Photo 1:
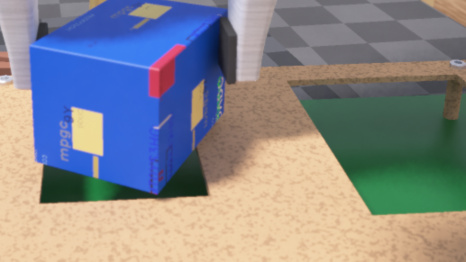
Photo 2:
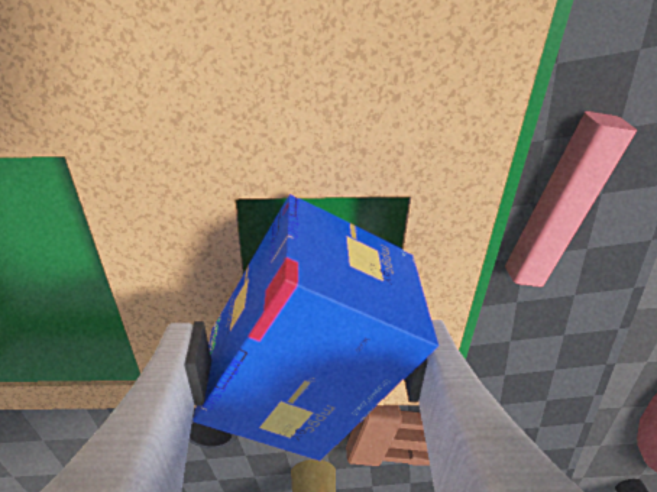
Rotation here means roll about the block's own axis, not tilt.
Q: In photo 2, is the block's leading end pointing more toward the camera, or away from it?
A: Away
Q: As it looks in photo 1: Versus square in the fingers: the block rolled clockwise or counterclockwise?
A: Clockwise
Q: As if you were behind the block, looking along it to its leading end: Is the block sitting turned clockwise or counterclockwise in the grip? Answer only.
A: Clockwise
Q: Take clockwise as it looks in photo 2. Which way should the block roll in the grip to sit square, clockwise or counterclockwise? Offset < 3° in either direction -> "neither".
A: Counterclockwise
